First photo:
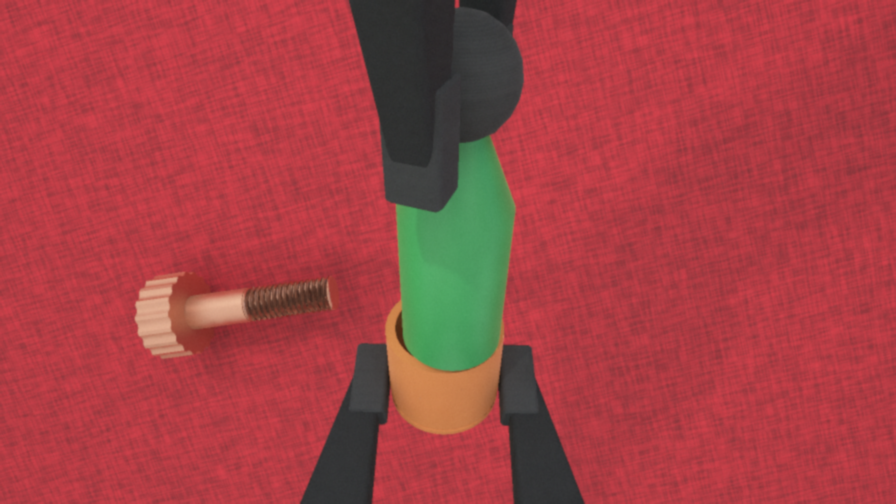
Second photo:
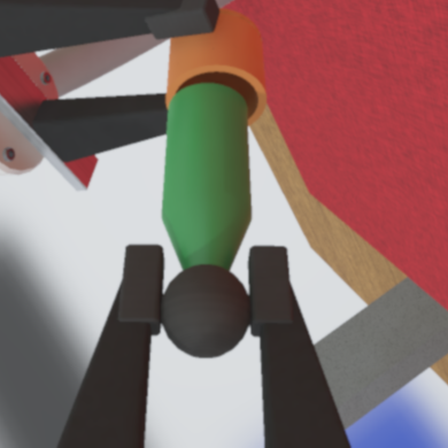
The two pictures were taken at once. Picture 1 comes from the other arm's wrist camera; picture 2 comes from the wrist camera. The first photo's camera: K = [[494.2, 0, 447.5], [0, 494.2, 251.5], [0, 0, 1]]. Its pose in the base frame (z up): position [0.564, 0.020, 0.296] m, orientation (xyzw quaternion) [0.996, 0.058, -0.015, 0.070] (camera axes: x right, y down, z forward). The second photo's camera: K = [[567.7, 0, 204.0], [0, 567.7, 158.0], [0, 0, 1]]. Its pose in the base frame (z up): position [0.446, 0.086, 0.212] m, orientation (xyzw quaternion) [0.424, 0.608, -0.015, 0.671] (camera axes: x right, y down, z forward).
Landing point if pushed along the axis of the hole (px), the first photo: (451,335)
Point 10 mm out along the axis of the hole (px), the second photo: (216,130)
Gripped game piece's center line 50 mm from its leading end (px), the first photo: (458,124)
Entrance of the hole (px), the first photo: (444,325)
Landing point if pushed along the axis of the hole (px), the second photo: (207,108)
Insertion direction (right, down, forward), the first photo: [-0.01, 0.78, 0.62]
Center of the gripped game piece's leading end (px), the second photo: (207,109)
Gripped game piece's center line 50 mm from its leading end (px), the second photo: (206,277)
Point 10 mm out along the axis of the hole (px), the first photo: (445,293)
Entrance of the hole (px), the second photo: (216,102)
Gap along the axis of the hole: 1 mm
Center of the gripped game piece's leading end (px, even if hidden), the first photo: (451,333)

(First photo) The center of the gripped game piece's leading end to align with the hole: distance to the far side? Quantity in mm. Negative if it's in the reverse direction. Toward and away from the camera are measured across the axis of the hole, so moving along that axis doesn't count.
3
